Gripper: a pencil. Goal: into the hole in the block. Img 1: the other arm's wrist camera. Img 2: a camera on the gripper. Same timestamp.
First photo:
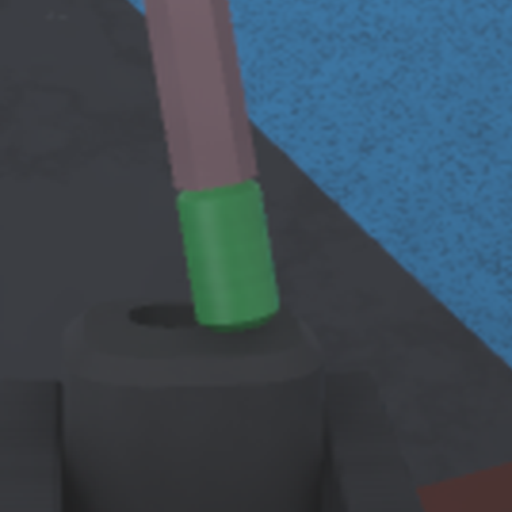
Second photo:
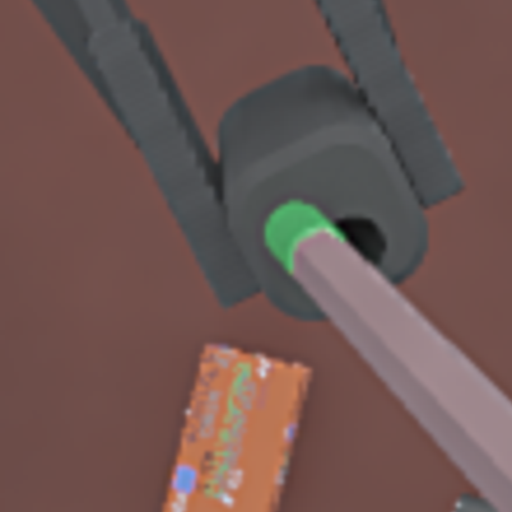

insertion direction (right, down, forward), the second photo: [-0.11, -0.21, 0.97]
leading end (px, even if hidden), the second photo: [292, 229]
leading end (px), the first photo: [239, 322]
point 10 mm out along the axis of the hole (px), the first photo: [171, 217]
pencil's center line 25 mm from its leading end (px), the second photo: [345, 286]
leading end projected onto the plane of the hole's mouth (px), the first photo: [239, 331]
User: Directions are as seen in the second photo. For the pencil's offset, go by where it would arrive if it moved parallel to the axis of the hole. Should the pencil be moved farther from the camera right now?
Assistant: Yes
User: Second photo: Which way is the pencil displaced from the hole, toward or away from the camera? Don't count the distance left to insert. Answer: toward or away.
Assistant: toward
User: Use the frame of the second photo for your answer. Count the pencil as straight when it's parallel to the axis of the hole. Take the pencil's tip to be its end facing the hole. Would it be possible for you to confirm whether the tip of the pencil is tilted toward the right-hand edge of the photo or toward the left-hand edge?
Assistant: It is tilted toward the left-hand edge.
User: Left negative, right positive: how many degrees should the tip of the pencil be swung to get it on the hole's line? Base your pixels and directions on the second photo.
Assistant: 10°
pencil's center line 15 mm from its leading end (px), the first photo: [214, 169]
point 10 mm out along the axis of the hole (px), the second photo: [362, 269]
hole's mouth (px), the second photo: [354, 246]
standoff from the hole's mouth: 0.9 mm
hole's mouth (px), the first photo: [170, 315]
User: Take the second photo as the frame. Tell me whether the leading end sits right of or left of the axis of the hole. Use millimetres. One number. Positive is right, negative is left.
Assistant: -6.9
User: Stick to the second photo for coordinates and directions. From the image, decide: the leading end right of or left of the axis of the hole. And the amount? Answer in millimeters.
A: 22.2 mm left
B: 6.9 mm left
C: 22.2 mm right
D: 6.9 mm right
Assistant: B
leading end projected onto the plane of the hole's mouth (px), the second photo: [292, 227]
